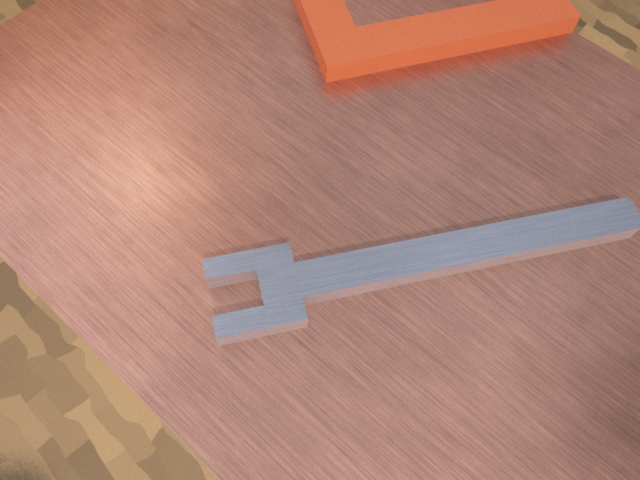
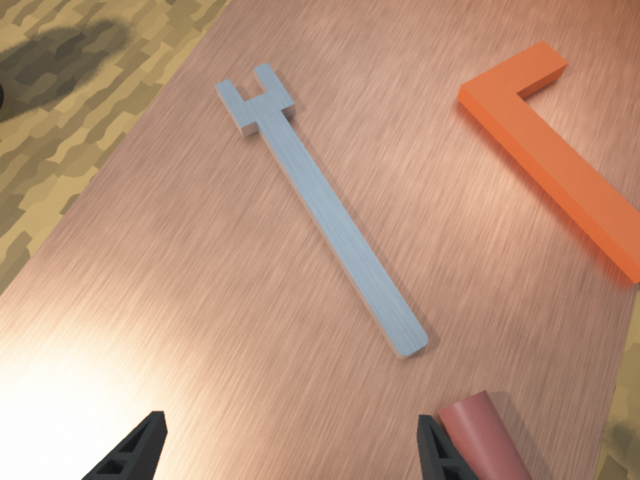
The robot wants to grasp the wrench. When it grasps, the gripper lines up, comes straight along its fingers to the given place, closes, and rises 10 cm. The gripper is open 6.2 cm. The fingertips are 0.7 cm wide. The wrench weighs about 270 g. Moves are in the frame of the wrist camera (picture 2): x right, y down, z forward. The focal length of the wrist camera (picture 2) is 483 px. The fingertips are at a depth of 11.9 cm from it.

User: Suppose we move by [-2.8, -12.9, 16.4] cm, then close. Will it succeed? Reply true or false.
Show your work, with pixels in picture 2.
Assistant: Open fingertips: [208, 96] and [313, 96]
Their height above the table: 1.5 cm
Way in: clear.
Between the pads: nothing. They close 0.3 cm to the side of it.
Answer: false

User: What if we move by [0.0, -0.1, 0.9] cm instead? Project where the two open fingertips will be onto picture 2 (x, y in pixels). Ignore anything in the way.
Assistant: [176, 404] and [410, 407]
